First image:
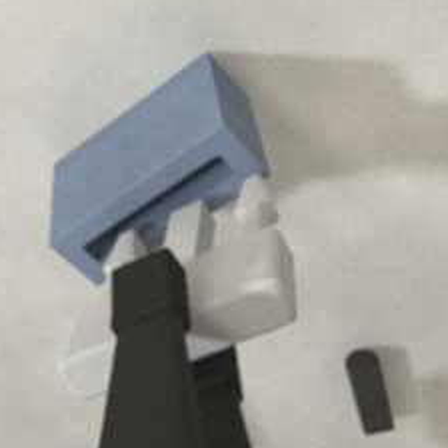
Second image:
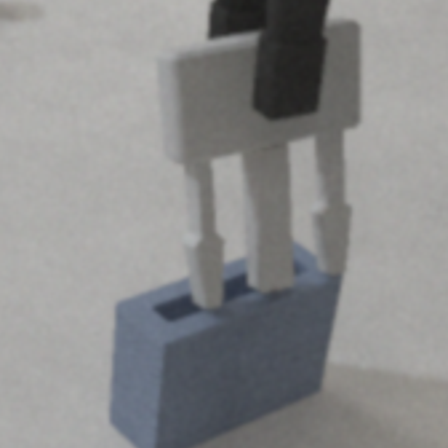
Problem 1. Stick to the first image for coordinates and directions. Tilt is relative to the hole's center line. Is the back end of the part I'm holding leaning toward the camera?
Yes.

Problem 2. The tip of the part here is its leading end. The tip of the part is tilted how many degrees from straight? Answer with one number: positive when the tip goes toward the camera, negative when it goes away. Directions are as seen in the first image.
-15°

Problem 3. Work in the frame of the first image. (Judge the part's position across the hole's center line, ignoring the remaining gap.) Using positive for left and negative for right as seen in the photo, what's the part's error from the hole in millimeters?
-7.8 mm

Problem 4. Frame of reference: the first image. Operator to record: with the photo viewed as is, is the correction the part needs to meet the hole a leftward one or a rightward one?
Leftward

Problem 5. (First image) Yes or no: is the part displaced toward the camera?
No

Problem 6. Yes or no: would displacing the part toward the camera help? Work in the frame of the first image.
Yes

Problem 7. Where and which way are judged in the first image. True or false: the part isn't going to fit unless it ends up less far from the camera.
True

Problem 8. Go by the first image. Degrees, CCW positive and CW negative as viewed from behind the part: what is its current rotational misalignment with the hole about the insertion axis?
-10°

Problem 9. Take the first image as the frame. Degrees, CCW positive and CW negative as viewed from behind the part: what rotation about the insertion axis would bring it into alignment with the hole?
10°

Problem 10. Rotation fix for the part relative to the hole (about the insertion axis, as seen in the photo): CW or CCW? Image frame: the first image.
CCW

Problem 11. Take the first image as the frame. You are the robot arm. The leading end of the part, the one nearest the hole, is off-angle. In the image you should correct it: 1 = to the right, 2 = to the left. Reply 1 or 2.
2

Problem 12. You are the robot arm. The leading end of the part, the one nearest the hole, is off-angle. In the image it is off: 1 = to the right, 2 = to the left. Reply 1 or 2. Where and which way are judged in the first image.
1
